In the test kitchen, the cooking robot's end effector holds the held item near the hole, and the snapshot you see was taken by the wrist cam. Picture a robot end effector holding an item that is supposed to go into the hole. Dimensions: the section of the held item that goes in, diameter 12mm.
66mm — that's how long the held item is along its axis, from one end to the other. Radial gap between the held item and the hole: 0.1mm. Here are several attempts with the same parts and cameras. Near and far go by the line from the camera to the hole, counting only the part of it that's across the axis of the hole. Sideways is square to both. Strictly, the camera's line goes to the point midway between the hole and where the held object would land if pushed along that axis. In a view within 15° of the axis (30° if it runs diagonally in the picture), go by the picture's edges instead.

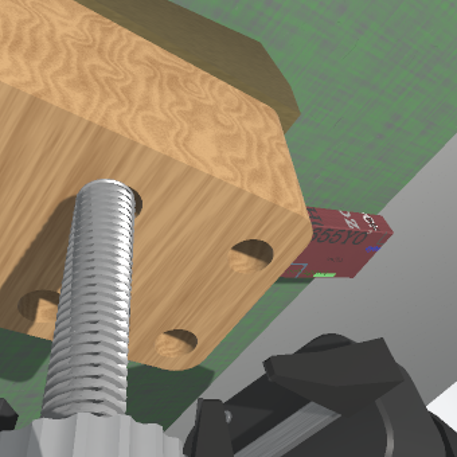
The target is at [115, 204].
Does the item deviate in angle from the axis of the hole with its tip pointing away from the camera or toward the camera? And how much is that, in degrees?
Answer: 0°
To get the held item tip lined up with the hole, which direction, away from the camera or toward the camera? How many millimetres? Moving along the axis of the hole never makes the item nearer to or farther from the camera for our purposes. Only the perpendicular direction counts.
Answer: away, 7.4 mm
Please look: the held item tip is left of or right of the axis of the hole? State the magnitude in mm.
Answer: left, 2.0 mm

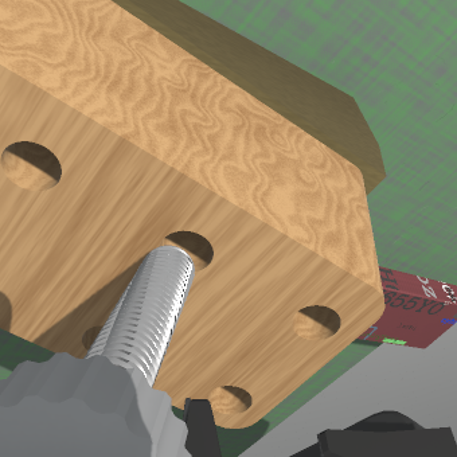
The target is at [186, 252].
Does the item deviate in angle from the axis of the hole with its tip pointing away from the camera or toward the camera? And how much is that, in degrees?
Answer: away, 18°
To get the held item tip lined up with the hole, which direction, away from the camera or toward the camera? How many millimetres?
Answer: toward, 4.0 mm
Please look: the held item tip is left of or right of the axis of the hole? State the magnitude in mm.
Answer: left, 2.8 mm

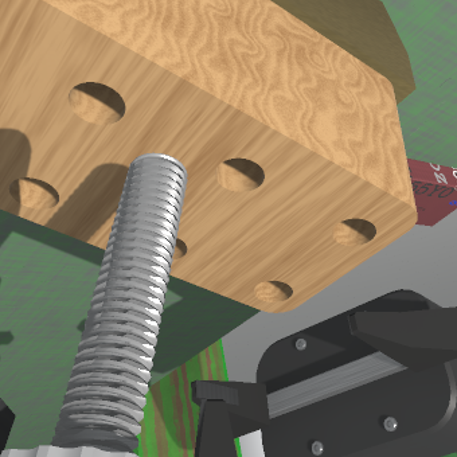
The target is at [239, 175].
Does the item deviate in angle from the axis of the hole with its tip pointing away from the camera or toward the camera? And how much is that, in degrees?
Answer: 0°
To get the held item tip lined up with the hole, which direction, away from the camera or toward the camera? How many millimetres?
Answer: away, 15.2 mm
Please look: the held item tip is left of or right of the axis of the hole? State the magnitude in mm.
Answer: left, 17.7 mm

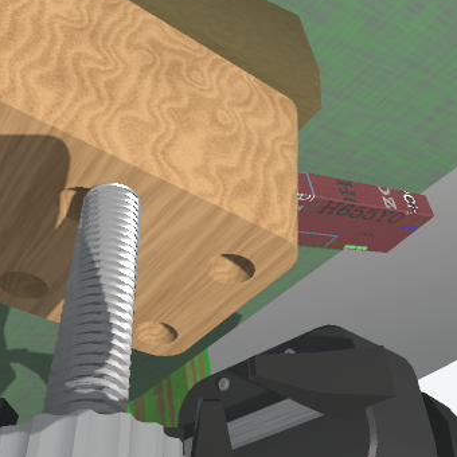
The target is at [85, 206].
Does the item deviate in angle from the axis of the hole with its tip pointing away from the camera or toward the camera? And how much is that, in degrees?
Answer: away, 12°
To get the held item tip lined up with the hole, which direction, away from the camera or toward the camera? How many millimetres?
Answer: away, 5.6 mm
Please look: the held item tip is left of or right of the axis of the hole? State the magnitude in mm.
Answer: right, 5.1 mm

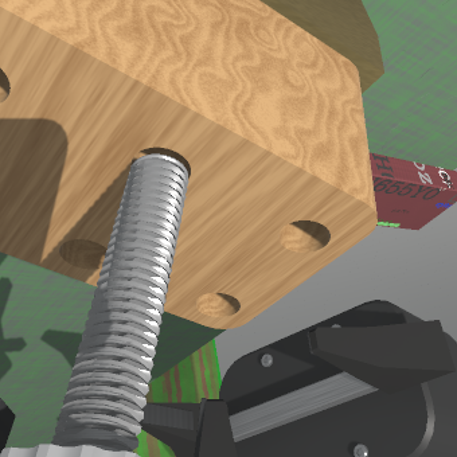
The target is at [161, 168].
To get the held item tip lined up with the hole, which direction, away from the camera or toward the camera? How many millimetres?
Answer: 0.0 mm
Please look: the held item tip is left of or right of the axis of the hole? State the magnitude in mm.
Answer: 0.0 mm

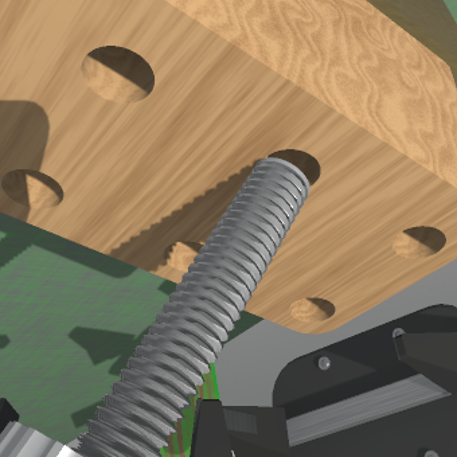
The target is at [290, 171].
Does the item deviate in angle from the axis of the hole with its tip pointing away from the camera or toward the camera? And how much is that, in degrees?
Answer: toward, 5°
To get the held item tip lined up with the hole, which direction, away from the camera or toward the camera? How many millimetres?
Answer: away, 0.7 mm
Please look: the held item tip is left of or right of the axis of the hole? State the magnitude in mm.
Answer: left, 1.3 mm

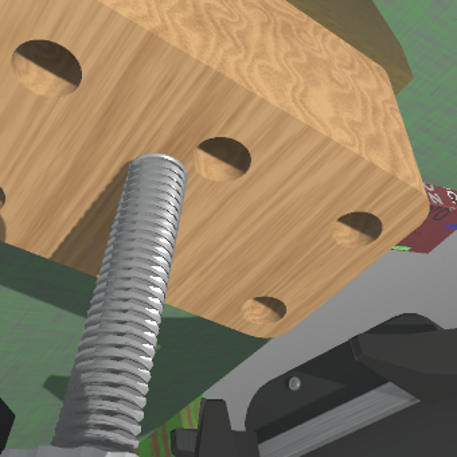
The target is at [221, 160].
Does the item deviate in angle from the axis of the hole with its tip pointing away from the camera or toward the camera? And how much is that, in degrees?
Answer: toward, 6°
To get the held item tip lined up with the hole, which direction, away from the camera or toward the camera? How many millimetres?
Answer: toward, 2.9 mm
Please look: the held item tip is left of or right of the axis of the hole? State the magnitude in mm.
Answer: left, 12.3 mm
